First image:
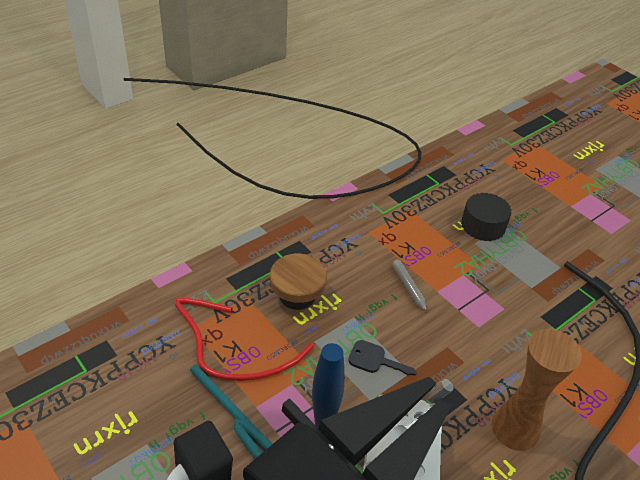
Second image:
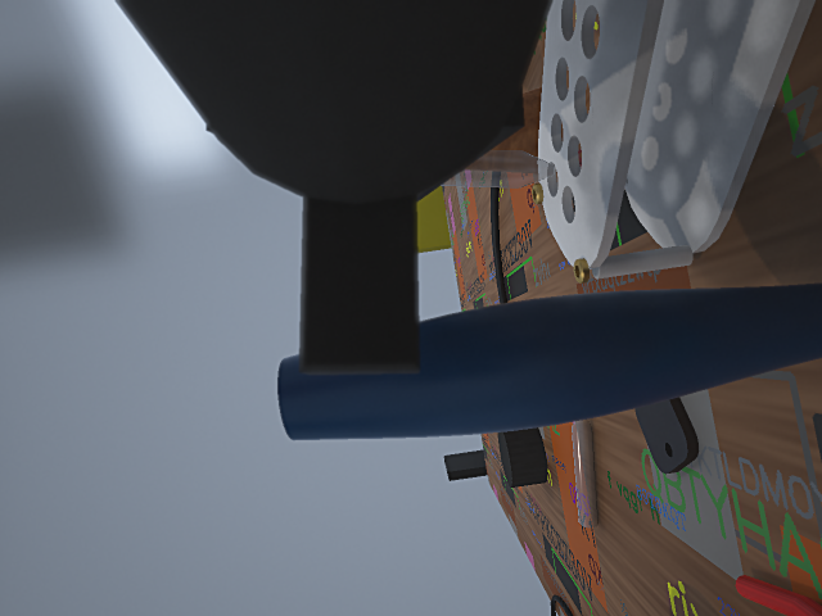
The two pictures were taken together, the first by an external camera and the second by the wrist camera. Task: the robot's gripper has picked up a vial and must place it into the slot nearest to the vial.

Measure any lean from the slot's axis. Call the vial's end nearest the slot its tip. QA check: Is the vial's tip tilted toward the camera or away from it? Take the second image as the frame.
The tip is tilted 24° toward the camera.

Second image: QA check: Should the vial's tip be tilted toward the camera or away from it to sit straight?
The tip should be tilted 24° away from the camera.

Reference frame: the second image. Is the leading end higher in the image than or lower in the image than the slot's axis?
Lower

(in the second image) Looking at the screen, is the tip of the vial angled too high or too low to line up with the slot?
Too low

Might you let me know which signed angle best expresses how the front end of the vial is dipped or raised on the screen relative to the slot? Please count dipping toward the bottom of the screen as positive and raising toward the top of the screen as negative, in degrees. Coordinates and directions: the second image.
+9°

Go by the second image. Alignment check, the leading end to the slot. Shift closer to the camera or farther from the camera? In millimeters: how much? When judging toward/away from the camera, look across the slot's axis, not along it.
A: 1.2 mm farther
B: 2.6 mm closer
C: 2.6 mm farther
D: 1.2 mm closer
A
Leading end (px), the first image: [398, 424]
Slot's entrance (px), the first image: [400, 431]
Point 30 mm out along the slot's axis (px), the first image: [407, 406]
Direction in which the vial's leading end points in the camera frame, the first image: [-0.48, 0.61, 0.63]
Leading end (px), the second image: [554, 170]
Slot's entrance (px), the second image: [574, 156]
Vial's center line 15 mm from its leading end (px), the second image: [489, 169]
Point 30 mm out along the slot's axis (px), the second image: [445, 175]
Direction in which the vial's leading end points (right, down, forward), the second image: [0.93, 0.12, -0.35]
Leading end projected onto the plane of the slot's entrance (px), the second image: [577, 166]
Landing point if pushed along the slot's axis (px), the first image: [397, 428]

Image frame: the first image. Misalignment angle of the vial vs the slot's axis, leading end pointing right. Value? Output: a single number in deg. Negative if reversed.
-24

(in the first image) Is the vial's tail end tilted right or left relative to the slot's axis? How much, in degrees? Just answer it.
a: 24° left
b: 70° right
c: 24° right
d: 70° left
c
